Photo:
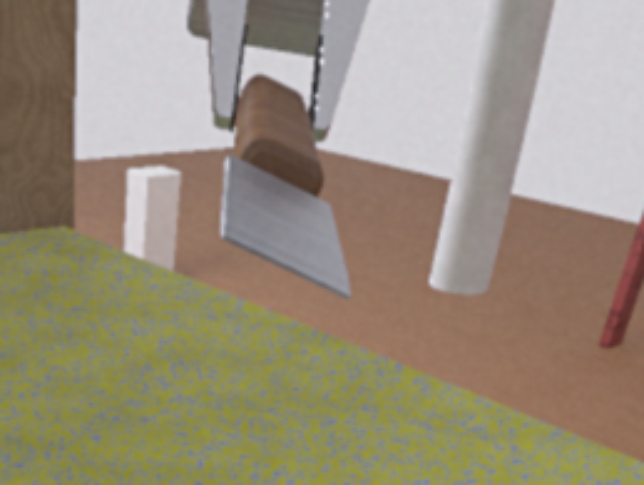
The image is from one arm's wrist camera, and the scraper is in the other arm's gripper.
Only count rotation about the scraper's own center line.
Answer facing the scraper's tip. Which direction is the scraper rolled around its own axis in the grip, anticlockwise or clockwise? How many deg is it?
Clockwise, 18°
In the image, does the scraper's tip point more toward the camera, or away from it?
Toward
